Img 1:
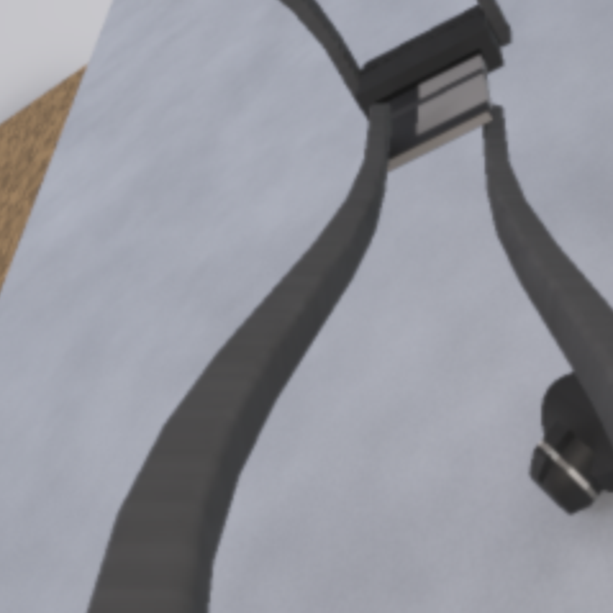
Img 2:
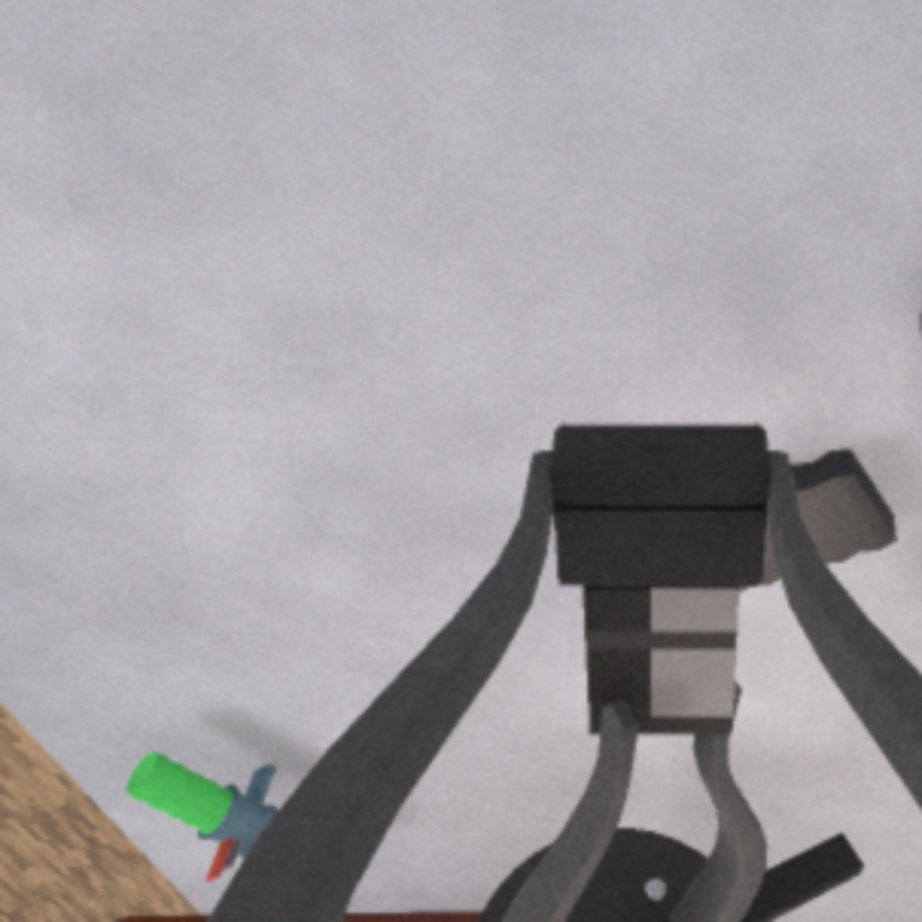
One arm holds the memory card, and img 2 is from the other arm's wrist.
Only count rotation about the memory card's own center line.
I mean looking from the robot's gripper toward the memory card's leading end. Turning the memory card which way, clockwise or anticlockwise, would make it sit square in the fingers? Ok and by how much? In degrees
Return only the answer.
29 deg clockwise
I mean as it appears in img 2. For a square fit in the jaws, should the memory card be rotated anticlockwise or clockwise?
anticlockwise
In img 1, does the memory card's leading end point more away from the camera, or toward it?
away
